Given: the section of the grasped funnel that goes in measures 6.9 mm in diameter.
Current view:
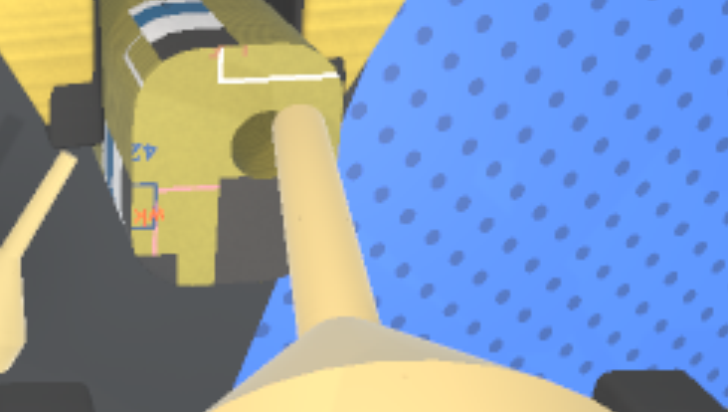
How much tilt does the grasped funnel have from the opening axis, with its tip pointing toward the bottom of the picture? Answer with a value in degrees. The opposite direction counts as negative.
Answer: -10
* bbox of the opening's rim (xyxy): [230, 111, 303, 179]
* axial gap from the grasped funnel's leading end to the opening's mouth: 3.5 mm
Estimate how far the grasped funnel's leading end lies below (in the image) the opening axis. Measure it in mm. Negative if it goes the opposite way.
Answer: -3.5
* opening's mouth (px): [266, 145]
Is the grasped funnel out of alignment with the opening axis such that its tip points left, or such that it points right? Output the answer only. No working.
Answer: right
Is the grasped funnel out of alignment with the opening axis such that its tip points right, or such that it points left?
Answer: right
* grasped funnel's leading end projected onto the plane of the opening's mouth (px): [288, 115]
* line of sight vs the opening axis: 27°
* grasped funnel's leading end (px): [298, 126]
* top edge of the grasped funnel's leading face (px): [301, 104]
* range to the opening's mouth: 13.7 cm
